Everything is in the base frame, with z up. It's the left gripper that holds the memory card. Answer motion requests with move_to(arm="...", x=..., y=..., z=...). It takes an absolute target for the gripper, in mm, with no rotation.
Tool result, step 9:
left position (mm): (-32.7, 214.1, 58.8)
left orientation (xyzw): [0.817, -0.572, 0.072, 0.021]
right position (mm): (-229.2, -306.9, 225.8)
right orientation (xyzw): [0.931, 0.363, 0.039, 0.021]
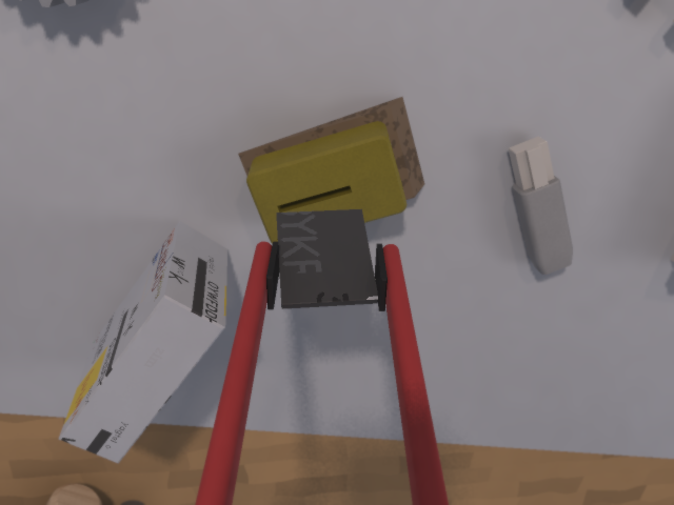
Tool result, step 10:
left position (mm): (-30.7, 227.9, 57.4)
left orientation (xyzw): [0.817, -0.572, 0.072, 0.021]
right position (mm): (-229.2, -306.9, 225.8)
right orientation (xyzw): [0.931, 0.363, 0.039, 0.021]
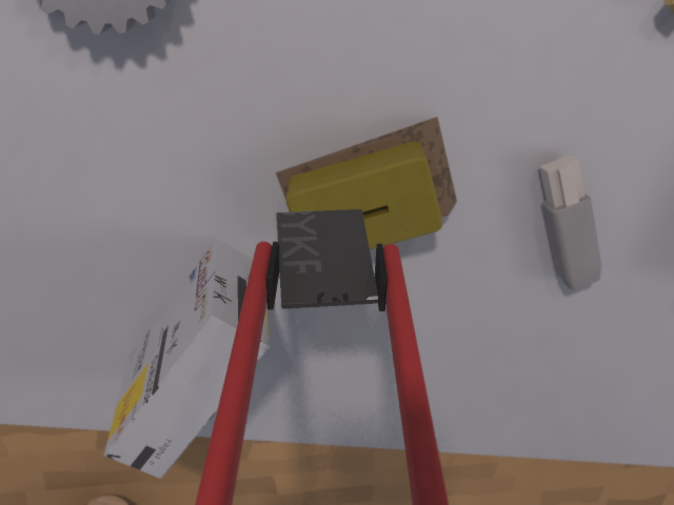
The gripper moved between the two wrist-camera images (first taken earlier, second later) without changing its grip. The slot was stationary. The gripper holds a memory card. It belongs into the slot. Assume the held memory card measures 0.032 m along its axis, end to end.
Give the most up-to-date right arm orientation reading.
[0.931, 0.363, 0.039, 0.021]
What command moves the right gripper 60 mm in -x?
move_to(arm="right", x=-289.2, y=-306.9, z=225.8)
